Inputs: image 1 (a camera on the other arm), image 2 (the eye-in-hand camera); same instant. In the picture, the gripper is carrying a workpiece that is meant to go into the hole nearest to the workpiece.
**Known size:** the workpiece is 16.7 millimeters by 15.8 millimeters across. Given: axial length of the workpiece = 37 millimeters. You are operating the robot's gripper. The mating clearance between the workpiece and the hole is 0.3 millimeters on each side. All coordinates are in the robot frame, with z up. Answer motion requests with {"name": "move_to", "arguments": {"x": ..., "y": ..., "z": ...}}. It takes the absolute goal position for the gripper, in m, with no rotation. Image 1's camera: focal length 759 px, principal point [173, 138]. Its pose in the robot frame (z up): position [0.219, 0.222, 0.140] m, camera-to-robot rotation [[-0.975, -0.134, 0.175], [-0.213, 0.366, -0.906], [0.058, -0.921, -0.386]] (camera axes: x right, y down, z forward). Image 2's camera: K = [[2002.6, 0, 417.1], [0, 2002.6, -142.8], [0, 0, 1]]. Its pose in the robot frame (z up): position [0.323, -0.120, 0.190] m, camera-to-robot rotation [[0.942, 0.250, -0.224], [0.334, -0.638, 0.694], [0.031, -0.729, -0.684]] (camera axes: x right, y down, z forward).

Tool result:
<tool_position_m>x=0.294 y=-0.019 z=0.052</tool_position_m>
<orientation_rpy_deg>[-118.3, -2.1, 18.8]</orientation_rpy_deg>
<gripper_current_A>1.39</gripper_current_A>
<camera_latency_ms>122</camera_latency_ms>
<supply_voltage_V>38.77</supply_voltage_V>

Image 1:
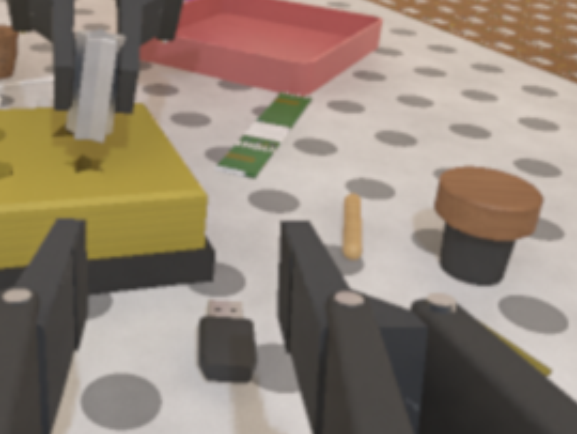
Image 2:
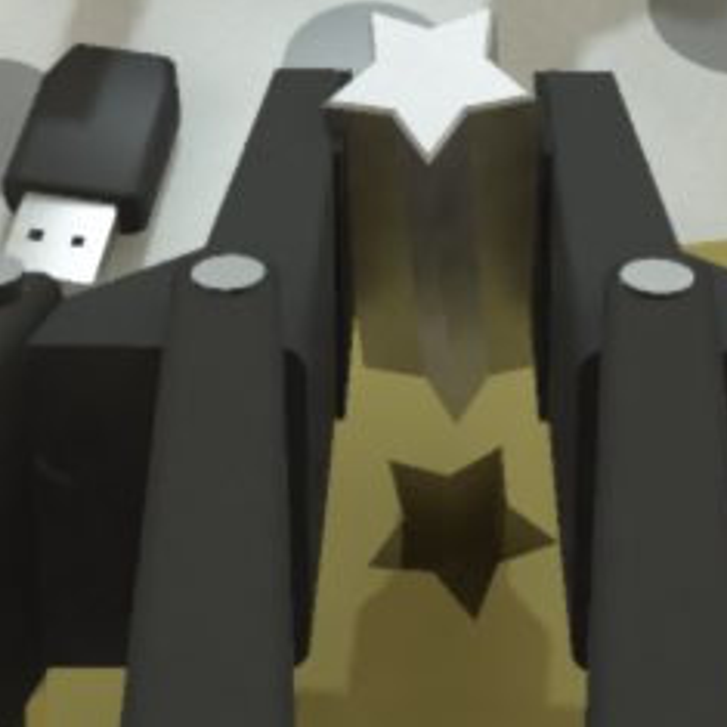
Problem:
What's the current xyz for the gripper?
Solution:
x=0.294 y=-0.019 z=0.052

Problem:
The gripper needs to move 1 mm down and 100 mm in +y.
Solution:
{"name": "move_to", "arguments": {"x": 0.294, "y": 0.081, "z": 0.051}}

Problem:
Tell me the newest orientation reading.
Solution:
[-118.3, -2.1, 18.8]
